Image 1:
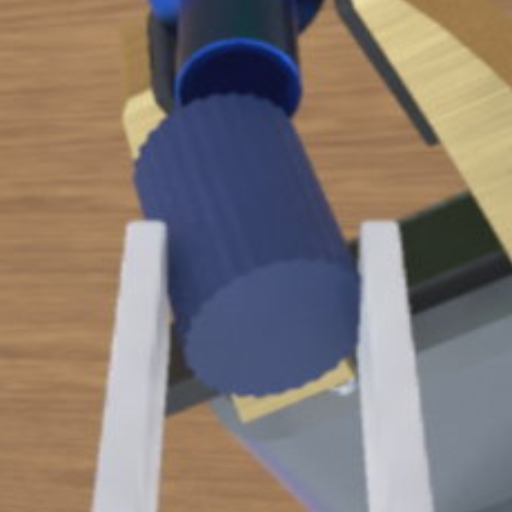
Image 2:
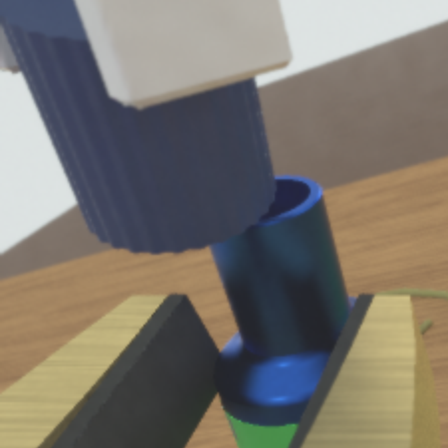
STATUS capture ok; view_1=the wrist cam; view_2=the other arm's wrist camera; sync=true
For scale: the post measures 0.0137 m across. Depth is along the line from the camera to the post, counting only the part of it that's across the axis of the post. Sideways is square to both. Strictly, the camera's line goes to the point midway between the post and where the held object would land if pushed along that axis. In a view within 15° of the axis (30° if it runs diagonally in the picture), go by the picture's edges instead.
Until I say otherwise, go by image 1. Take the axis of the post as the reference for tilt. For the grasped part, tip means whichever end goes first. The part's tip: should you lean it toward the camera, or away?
away
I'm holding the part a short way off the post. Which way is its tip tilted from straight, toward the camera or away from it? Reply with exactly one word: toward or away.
toward
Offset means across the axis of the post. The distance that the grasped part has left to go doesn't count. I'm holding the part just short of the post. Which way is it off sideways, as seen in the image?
Left.
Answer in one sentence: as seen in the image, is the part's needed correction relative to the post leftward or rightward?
Its needed correction is rightward.
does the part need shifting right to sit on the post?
yes
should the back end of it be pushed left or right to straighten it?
left
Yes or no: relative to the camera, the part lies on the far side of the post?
Yes
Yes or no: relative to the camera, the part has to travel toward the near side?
Yes
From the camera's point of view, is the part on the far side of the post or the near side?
The far side
